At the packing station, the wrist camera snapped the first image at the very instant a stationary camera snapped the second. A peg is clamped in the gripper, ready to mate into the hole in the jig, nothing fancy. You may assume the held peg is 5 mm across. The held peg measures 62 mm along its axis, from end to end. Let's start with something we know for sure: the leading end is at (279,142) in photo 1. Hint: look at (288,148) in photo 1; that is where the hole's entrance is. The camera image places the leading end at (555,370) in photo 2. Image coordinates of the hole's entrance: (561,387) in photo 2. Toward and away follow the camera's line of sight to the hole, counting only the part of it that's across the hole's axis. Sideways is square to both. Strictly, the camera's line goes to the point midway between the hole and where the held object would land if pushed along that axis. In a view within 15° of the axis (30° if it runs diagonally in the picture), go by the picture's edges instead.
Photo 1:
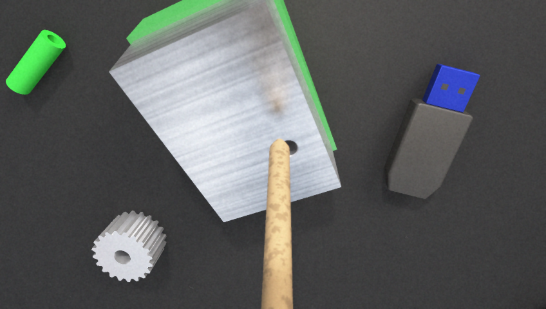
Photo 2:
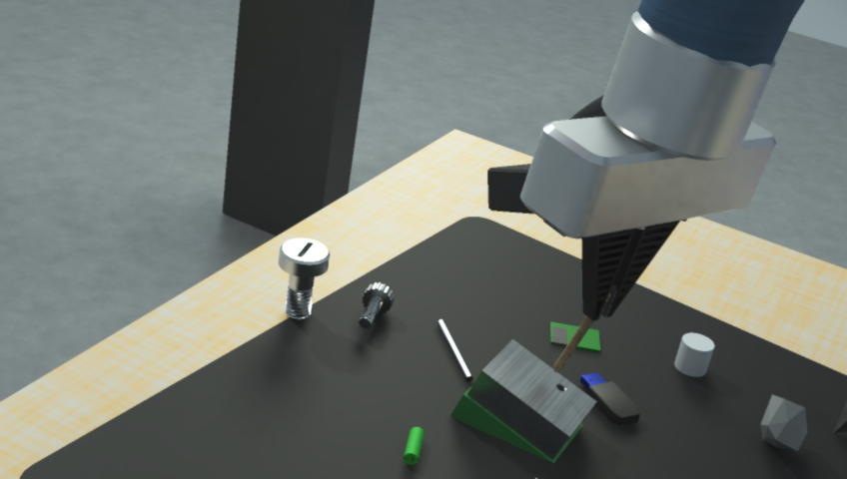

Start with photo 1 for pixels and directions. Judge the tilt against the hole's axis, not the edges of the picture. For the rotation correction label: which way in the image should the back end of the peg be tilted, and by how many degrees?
Right, 2°
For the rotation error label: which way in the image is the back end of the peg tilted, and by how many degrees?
Left, 2°
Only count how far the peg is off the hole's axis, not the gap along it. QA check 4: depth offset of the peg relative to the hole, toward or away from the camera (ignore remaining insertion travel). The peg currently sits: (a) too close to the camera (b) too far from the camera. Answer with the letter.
a
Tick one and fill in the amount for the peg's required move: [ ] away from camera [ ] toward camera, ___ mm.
Away from camera, 7 mm
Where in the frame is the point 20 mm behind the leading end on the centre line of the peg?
(278,199)
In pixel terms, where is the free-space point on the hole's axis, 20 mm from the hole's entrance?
(292,200)
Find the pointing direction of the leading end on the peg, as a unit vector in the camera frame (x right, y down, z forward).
[0.02, -0.63, 0.78]
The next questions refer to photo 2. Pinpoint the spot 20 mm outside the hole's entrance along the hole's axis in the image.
(577,363)
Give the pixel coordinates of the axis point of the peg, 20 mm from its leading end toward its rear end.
(571,346)
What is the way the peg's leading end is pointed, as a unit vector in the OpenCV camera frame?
[-0.37, 0.72, 0.58]
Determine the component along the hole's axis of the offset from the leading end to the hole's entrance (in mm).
7
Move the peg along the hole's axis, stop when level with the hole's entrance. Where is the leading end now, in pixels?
(550,379)
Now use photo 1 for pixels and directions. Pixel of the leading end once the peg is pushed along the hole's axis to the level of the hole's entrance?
(278,127)
